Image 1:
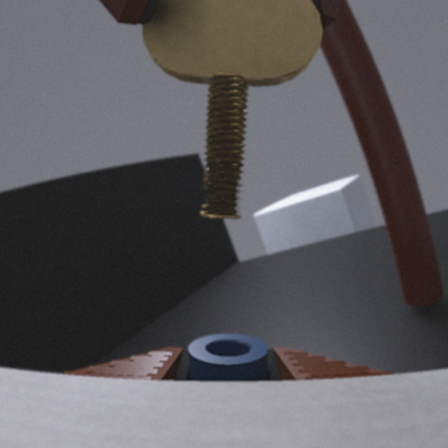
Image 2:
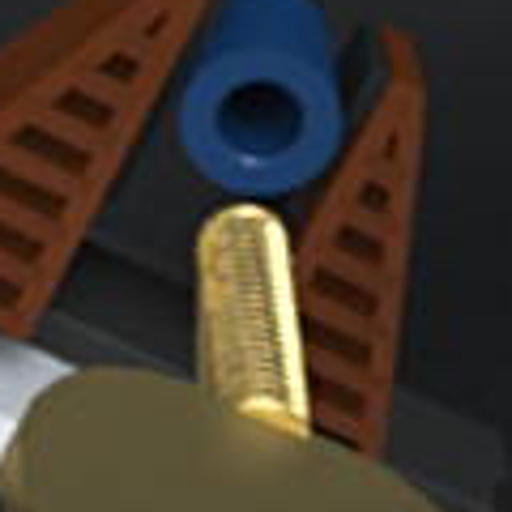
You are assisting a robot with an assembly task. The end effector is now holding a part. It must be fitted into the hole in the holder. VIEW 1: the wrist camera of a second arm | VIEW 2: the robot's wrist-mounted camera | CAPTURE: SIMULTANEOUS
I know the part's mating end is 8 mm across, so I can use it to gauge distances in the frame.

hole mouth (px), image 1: (228, 347)
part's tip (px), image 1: (221, 217)
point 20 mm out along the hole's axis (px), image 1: (228, 251)
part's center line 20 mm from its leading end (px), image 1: (226, 114)
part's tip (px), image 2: (243, 245)
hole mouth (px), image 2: (260, 122)
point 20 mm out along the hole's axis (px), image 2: (260, 212)
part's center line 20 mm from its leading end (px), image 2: (251, 382)
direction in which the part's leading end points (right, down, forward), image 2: [-0.04, -0.47, 0.88]
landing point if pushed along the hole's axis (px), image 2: (246, 120)
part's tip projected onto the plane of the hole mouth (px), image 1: (221, 348)
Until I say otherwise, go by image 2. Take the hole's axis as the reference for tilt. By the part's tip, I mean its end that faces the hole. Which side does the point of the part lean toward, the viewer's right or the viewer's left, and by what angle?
The viewer's left, 2°
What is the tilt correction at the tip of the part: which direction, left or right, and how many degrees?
Right, 2°
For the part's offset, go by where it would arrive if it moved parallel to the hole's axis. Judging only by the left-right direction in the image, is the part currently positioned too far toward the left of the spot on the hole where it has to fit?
Yes
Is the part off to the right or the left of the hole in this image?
The left
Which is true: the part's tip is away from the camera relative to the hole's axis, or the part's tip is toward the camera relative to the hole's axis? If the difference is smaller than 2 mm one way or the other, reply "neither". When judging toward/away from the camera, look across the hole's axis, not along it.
neither
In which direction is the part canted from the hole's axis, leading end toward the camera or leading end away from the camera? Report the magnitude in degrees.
toward, 2 degrees
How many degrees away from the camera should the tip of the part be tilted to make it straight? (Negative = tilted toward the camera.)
2°
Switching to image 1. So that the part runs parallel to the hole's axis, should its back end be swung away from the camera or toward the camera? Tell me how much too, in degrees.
0 degrees
